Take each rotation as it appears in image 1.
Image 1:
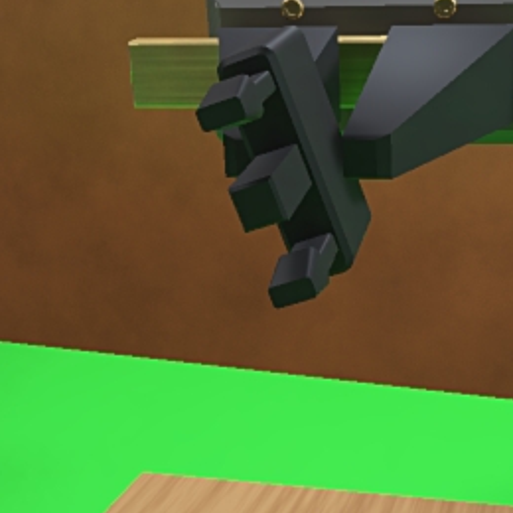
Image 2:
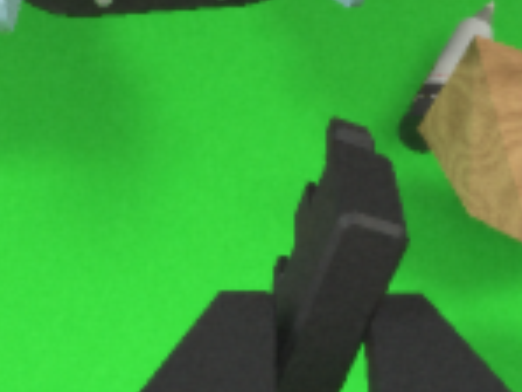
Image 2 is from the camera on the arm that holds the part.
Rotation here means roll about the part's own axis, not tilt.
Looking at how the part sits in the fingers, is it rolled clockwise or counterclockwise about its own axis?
Counterclockwise
